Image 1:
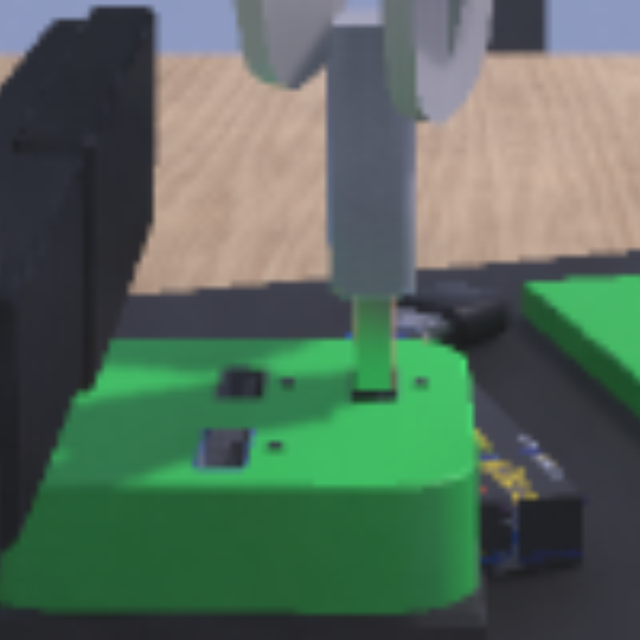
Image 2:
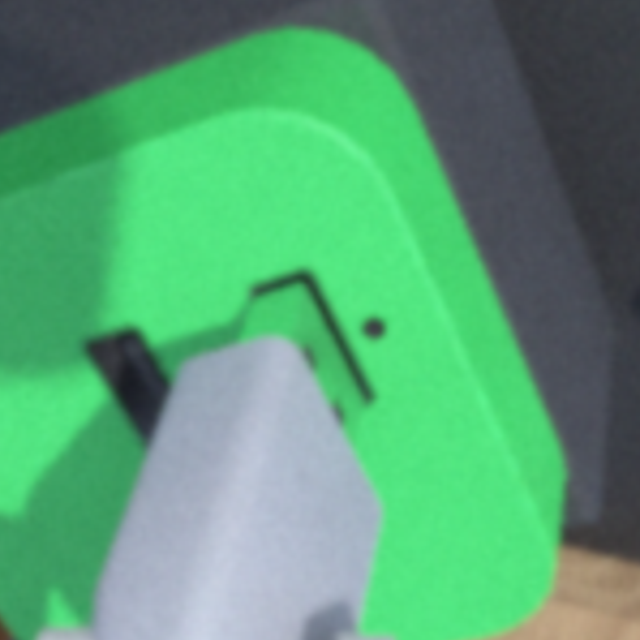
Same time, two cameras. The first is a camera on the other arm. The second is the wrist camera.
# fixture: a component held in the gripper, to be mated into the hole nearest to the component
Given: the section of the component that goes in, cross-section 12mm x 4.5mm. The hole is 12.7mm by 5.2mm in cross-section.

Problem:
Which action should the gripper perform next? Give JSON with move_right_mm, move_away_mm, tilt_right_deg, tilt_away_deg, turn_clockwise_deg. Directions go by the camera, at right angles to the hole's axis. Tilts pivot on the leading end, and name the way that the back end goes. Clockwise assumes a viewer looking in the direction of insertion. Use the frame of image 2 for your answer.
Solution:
{"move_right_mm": 0.1, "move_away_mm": 0.1, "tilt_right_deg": 0, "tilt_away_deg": 0, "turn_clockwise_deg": 0}

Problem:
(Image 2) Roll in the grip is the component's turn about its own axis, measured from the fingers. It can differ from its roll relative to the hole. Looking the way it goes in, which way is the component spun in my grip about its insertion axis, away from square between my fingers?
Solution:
Counterclockwise

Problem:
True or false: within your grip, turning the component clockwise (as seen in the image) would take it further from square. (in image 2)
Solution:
False

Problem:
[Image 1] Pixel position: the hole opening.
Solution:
[374, 384]

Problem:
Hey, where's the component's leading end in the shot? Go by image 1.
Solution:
[374, 376]

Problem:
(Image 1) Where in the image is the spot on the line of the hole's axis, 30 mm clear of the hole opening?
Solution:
[372, 132]

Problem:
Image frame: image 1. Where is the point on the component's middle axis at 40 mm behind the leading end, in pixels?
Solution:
[371, 38]

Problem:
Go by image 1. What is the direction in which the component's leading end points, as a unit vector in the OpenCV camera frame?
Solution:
[0.02, 0.98, 0.17]

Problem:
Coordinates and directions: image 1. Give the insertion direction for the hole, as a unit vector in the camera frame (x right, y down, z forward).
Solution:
[0.02, 0.99, 0.17]

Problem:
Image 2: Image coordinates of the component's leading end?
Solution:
[310, 351]

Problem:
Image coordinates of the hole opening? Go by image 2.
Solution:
[313, 345]

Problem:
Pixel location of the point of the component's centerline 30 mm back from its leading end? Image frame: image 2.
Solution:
[236, 606]

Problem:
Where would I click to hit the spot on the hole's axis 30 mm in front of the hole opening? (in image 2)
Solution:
[239, 597]

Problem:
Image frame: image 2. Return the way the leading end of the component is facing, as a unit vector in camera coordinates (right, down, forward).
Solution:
[0.16, -0.71, 0.68]

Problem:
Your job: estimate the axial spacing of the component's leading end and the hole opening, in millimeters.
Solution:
0.9 mm

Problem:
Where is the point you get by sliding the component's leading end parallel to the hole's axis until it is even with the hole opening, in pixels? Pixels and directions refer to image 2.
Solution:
[312, 344]

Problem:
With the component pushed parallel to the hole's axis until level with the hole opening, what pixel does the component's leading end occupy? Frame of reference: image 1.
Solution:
[374, 383]
